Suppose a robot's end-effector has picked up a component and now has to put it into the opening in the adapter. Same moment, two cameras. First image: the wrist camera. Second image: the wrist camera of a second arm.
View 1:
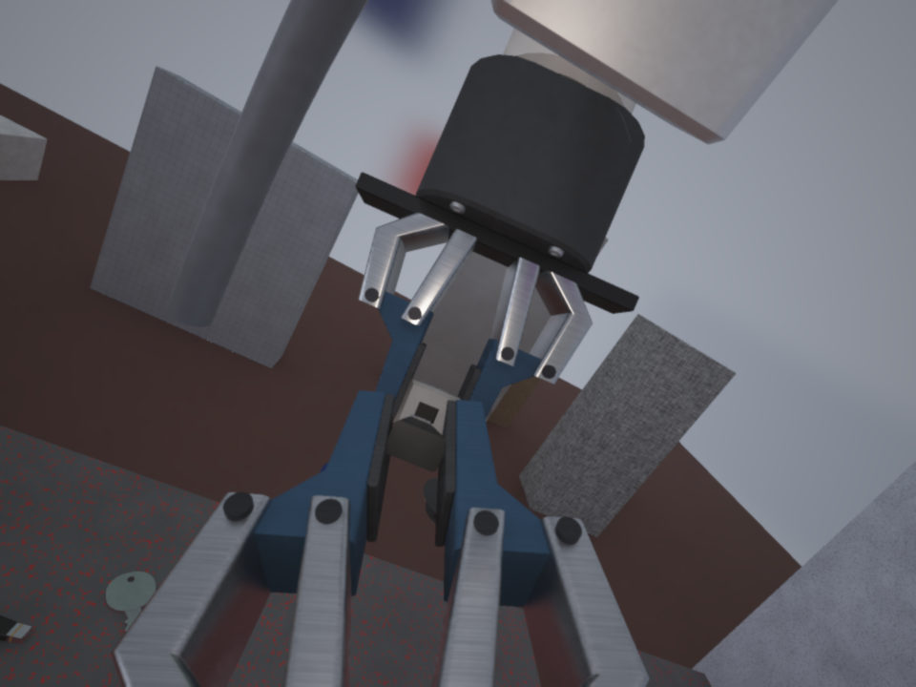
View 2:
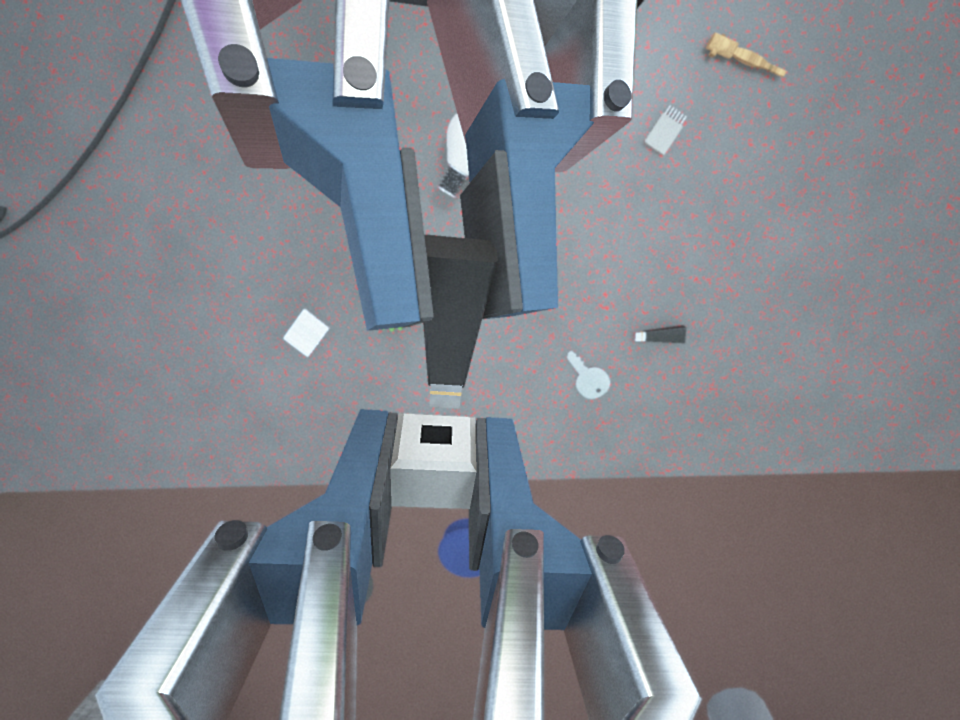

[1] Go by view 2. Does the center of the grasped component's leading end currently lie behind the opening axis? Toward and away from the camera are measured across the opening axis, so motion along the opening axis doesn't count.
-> yes
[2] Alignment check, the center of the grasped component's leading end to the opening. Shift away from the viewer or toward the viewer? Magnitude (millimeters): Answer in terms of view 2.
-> toward, 3.8 mm
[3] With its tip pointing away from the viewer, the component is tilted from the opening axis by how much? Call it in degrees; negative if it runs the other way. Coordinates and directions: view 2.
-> 0.0
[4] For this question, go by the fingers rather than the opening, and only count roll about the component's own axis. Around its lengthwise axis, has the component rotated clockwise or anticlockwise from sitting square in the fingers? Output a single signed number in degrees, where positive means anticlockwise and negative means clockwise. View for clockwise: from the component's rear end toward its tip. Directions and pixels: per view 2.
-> -16.8
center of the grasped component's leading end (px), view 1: (418, 424)
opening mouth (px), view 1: (426, 412)
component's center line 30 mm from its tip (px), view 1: (416, 441)
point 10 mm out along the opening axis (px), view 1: (426, 416)
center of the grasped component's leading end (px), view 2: (444, 400)
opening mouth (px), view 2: (436, 434)
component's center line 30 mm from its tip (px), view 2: (455, 282)
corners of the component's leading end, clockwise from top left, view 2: (430, 392), (459, 393), (459, 409), (429, 407)
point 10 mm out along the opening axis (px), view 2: (438, 403)
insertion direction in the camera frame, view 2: [-0.11, 0.76, 0.64]
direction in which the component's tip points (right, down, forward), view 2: [-0.11, 0.76, 0.64]
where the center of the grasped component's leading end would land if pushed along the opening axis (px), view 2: (442, 422)
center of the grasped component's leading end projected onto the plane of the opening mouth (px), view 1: (418, 421)
